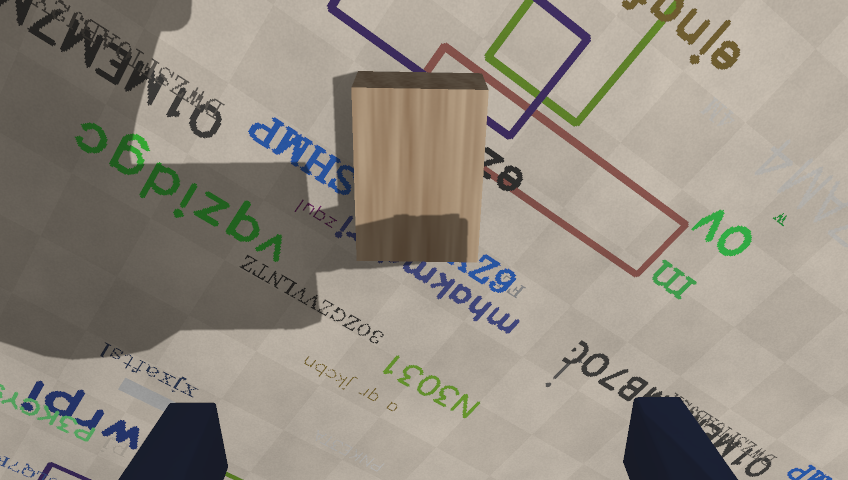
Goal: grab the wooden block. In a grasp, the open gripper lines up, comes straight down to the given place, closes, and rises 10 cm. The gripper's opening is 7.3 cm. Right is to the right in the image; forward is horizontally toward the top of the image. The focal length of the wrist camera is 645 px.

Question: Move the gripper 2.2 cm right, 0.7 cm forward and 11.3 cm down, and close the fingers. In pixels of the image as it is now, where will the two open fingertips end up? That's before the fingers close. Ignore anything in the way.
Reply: (379, 176) and (599, 173)

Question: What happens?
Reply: A finger hits the wooden block on the way in.
